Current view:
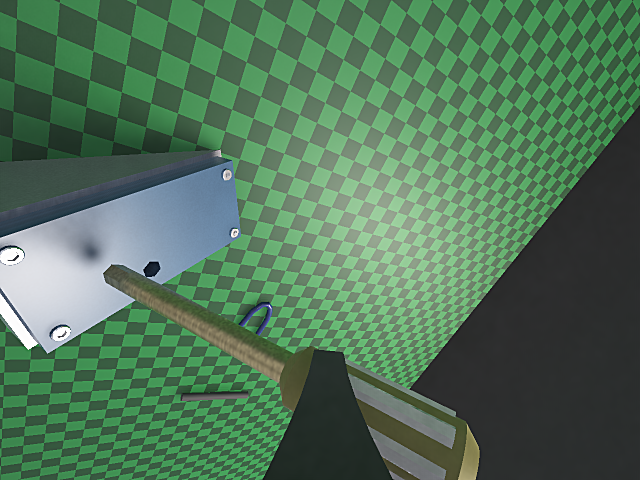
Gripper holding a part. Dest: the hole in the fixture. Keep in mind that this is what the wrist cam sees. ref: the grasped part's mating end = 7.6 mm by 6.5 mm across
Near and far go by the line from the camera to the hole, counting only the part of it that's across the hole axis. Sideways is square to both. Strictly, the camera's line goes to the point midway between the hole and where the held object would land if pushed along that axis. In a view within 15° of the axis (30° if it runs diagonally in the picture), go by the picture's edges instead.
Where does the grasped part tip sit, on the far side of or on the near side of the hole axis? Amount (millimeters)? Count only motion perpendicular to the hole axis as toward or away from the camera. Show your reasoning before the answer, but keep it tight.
Tip at (113, 273), hole at (152, 269)
Gap along the axis ≈ 8.4 mm
Pushed straight in, it lands at (100, 264)
Its miss has a component of 42.2 px to the near side
Scale that way ≈ 2.23 px/mm
Offset = 42.2 / 2.23 = 18.9 mm
Final answer: Near side, 18.9 mm
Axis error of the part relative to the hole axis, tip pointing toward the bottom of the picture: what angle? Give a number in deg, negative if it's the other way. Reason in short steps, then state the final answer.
Tip at (113, 273)
50 mm back along its center line: (219, 331)
If it were straight, that would be at (215, 339)
The difference has a component of 8.8 px toward the top of the picture
At about 3.98 px/mm, that's 8.8 / 3.98 = 2.2 mm
Its back end leans asin(2.2 / 50) = 3° that way, so its tip points toward the bottom of the picture
Final answer: 3
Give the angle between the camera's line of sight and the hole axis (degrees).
41°
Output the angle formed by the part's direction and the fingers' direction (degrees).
64°
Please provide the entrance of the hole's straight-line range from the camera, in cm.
14.4 cm
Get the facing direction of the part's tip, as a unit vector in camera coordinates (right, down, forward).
[-0.87, -0.28, 0.41]
